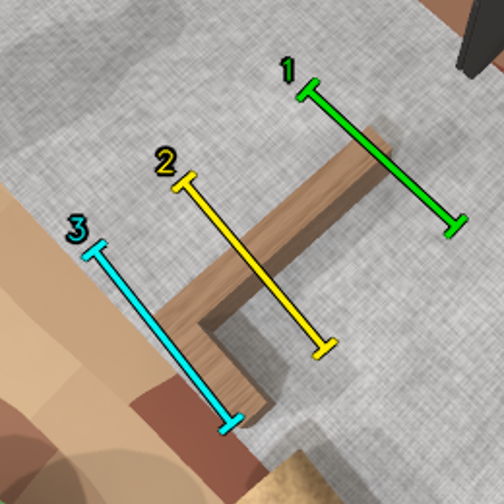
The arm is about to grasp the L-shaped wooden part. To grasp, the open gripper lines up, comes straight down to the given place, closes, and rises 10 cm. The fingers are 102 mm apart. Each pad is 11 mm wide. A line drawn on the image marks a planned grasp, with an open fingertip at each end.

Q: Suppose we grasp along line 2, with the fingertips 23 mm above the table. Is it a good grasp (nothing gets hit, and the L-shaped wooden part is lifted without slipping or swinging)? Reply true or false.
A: true
